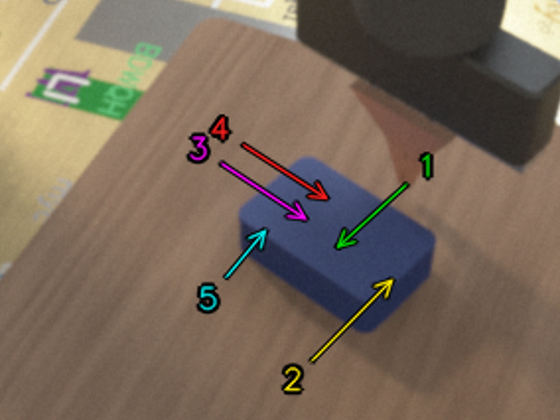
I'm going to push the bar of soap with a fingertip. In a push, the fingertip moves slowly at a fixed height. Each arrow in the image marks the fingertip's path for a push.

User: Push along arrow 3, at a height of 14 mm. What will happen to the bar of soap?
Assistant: It slides along with almost no turn.
